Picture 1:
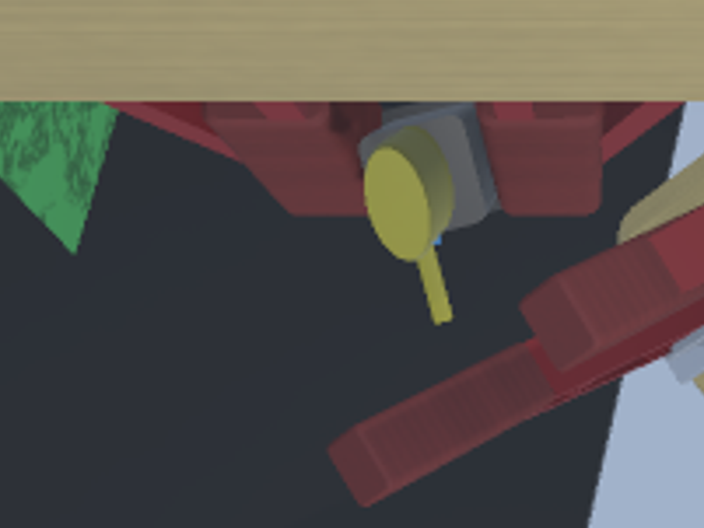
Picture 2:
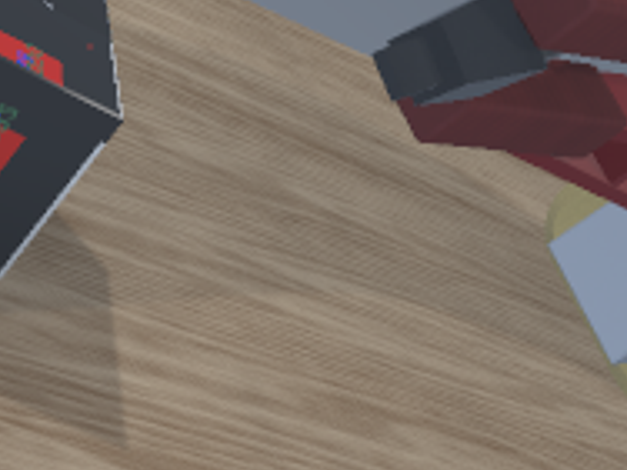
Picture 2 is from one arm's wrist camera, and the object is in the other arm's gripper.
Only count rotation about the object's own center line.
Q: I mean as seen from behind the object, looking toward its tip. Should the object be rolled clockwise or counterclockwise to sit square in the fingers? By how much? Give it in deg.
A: 14° clockwise

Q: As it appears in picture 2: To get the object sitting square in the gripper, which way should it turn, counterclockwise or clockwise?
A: Counterclockwise

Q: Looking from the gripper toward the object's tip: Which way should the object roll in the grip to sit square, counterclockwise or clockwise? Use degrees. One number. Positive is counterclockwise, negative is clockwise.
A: -14
